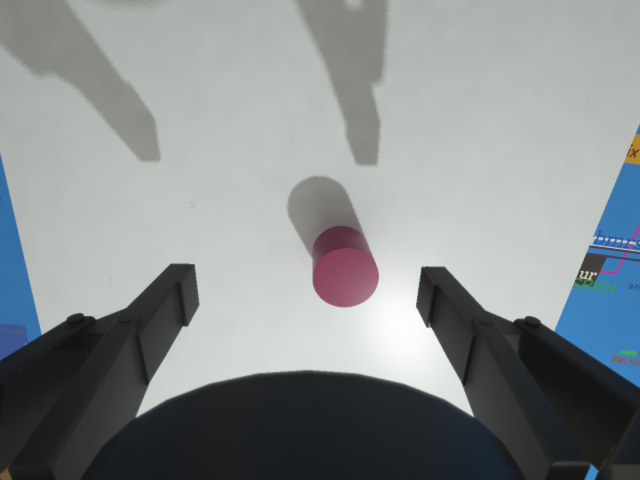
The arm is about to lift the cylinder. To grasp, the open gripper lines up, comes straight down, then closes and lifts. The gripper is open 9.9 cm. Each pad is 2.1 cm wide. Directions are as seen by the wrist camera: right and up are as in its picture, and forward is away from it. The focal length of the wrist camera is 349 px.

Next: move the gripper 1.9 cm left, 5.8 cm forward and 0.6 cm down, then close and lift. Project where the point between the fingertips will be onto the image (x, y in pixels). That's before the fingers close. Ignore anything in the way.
(281, 283)

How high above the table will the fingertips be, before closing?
1.0 cm

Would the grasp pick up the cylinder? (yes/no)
no

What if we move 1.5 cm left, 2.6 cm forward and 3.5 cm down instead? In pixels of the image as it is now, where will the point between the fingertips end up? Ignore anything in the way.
(281, 346)

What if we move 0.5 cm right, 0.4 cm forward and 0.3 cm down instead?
(320, 291)

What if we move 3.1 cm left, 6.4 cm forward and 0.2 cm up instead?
(263, 269)
